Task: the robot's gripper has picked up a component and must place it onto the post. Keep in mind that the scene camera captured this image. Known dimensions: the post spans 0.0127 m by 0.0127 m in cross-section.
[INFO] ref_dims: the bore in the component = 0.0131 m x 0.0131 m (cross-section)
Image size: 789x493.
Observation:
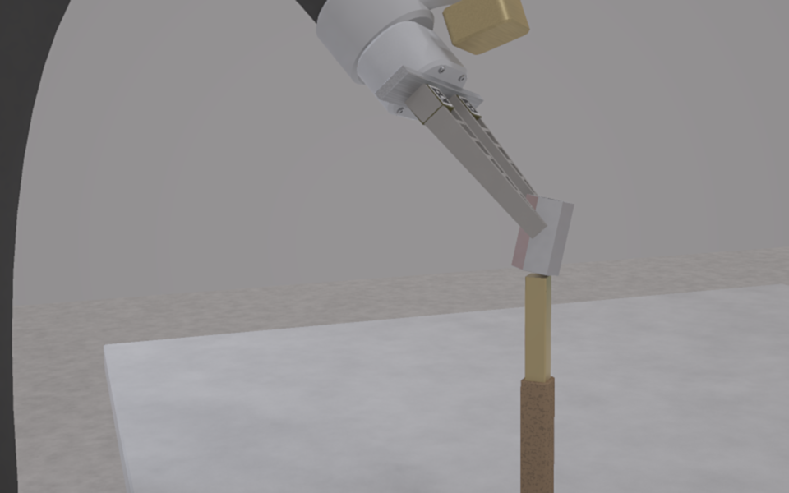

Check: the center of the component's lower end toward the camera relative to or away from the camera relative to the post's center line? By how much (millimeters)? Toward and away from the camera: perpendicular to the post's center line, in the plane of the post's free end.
Hard to tell from this view: probably between 10.0 mm toward and 4.0 mm away. I'd look again from closer, or from another side.
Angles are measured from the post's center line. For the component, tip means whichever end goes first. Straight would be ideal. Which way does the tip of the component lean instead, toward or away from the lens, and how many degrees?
Toward the lens, 5°
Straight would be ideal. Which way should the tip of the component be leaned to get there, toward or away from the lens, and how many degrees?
Away from the lens, 5°
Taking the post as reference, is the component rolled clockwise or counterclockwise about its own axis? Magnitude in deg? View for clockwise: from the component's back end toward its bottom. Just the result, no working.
14 degrees clockwise
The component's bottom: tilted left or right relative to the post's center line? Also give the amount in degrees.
12 degrees left
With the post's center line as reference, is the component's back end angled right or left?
right
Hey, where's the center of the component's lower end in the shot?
(534, 270)
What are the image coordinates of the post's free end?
(538, 275)
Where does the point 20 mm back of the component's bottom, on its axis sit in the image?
(542, 237)
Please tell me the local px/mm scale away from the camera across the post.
0.3
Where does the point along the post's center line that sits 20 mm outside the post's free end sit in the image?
(538, 241)
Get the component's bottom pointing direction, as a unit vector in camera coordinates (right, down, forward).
[-0.20, 0.97, 0.09]
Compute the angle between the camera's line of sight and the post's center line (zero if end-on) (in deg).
79
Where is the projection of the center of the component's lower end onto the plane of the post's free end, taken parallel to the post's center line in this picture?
(534, 275)
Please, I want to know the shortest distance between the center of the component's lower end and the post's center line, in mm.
2.3
